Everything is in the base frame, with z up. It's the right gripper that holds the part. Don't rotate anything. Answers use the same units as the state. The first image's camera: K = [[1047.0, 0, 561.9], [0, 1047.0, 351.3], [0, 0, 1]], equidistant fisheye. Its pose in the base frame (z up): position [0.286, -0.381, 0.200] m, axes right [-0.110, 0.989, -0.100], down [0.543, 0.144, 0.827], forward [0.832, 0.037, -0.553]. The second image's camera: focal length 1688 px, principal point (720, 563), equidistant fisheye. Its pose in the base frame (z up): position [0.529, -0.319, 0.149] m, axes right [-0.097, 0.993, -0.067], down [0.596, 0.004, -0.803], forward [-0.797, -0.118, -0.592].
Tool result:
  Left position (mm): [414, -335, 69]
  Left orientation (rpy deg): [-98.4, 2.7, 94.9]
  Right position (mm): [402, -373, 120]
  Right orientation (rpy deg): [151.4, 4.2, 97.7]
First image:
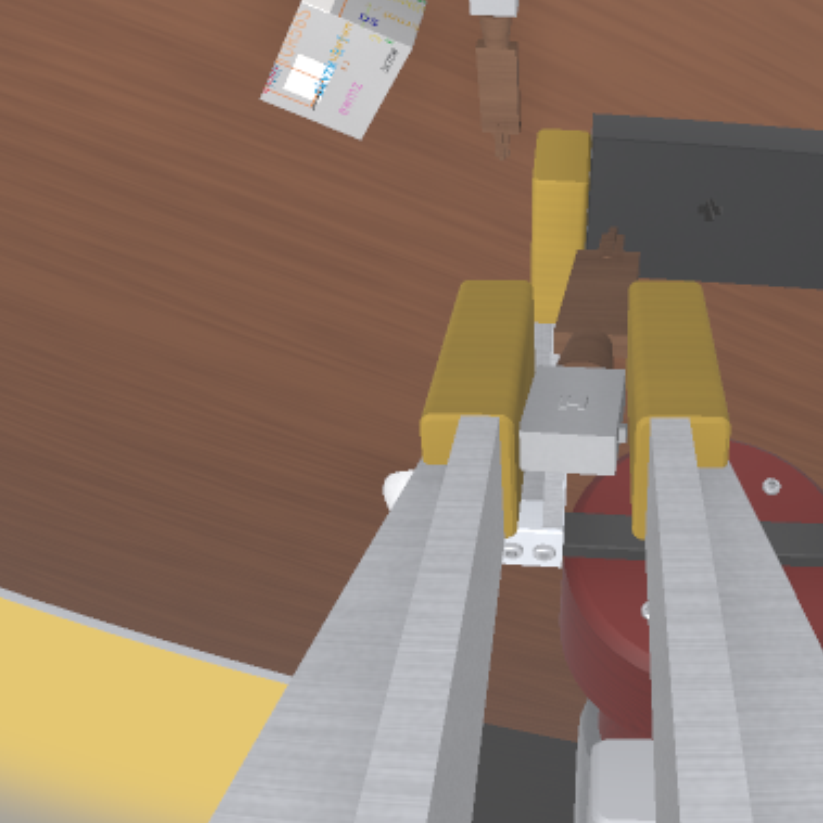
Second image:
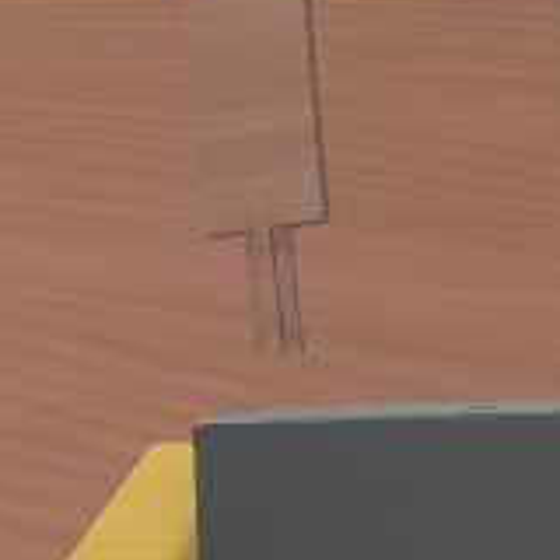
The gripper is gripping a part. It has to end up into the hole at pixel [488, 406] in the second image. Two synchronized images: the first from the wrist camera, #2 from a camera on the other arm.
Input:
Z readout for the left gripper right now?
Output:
69 mm
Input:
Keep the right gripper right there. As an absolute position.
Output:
[402, -373, 120]
